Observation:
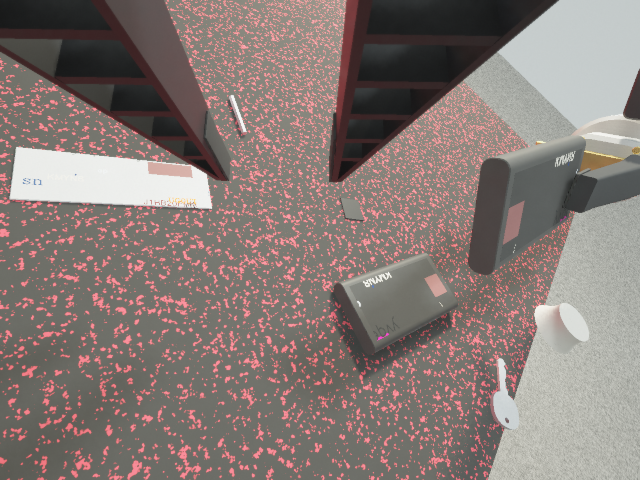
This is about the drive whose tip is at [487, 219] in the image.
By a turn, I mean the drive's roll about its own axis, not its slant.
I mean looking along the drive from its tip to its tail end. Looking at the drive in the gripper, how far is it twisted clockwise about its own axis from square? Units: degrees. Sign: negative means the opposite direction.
-8.3
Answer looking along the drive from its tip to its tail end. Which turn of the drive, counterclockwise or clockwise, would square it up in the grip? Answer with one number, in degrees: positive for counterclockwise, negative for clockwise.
-8.3
